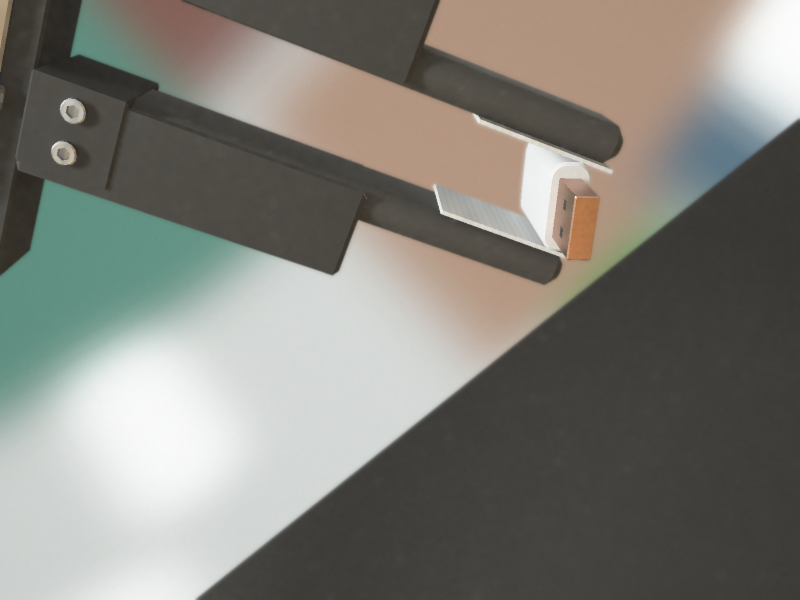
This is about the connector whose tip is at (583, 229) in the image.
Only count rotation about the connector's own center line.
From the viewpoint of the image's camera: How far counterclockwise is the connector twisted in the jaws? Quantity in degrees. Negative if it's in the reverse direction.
18
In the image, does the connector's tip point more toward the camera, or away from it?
toward
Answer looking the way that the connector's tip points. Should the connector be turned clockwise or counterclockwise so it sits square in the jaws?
counterclockwise
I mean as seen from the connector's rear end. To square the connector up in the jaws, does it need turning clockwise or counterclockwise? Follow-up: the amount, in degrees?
counterclockwise, 18°
